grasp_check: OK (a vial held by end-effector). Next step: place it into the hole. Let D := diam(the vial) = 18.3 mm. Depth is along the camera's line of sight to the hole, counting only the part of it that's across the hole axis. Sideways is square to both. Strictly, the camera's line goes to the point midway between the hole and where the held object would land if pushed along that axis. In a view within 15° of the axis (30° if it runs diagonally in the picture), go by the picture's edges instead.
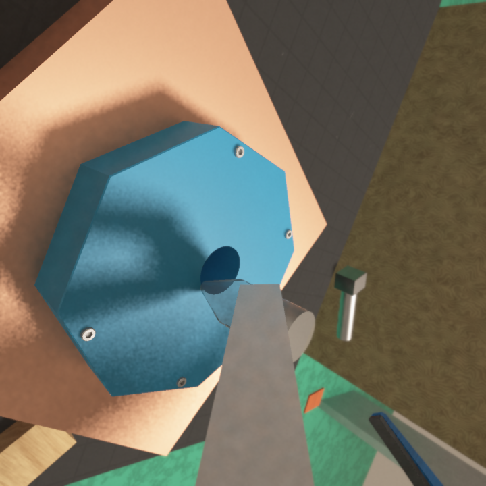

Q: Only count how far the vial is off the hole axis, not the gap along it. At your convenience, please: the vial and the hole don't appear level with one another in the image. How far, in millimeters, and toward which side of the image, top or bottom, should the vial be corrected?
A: Toward the top, 9 mm
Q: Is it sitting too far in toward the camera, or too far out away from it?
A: Too far in toward the camera
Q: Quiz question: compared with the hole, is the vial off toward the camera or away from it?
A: Toward it
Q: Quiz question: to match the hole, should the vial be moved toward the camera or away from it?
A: Away from it
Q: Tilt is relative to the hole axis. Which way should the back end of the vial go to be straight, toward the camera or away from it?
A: Toward the camera, by 2°.
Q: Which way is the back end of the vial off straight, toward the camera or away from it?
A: Away from the camera, by 2°.
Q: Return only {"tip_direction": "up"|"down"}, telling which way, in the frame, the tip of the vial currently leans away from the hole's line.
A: {"tip_direction": "down"}
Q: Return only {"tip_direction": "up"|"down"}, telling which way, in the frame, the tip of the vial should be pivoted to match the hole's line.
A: {"tip_direction": "up"}
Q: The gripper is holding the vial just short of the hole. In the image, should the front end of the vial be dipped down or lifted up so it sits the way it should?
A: up
